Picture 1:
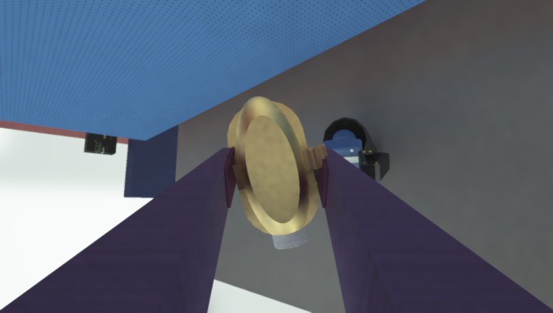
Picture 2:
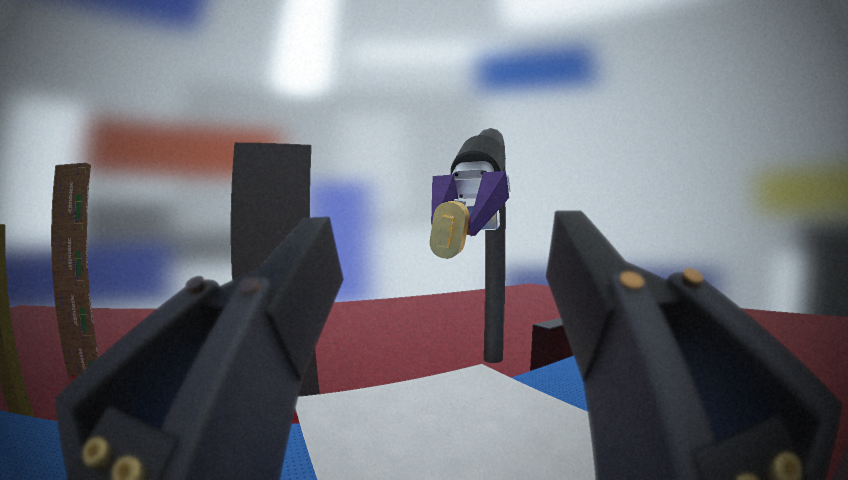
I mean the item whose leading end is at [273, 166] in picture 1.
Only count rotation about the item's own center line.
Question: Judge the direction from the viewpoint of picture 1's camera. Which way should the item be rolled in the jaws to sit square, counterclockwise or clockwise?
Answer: clockwise
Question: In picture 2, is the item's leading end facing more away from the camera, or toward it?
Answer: toward
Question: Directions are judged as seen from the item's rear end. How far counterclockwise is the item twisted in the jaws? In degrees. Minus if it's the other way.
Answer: 14
